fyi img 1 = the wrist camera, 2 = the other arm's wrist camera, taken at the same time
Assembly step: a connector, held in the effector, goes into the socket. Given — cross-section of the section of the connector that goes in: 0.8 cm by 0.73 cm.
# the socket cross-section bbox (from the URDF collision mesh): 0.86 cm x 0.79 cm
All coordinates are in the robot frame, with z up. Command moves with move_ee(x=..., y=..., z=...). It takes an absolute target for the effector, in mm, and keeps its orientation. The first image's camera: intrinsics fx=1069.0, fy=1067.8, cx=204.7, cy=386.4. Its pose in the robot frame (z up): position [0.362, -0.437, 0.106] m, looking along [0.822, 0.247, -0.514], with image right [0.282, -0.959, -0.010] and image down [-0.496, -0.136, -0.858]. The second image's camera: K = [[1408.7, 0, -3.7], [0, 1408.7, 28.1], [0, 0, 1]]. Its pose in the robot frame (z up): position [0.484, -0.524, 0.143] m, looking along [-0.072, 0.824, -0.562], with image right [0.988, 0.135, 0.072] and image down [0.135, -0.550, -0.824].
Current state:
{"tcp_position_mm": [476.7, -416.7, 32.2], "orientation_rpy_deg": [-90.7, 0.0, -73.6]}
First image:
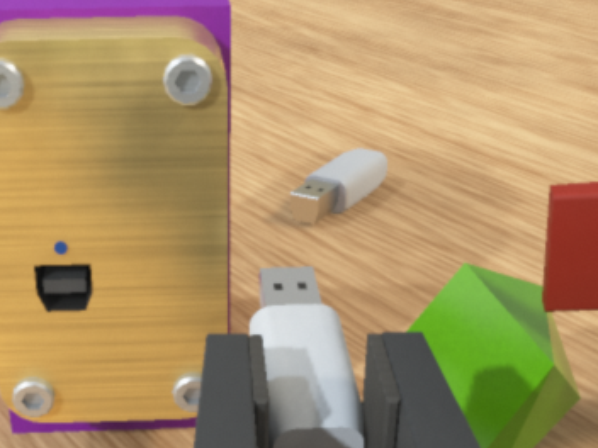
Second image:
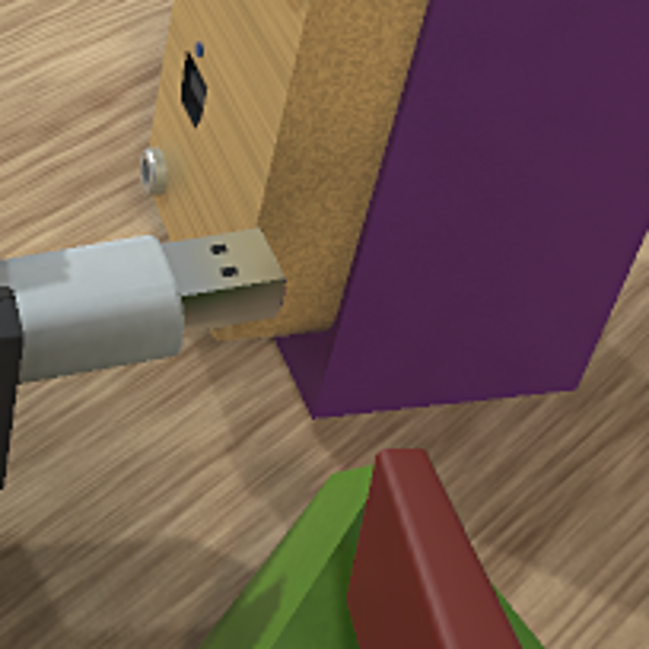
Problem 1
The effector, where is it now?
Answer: [476.7, -416.7, 32.2]

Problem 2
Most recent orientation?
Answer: [-90.7, 0.0, -73.6]

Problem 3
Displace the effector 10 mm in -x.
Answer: move_ee(x=466.7, y=-416.7, z=32.2)
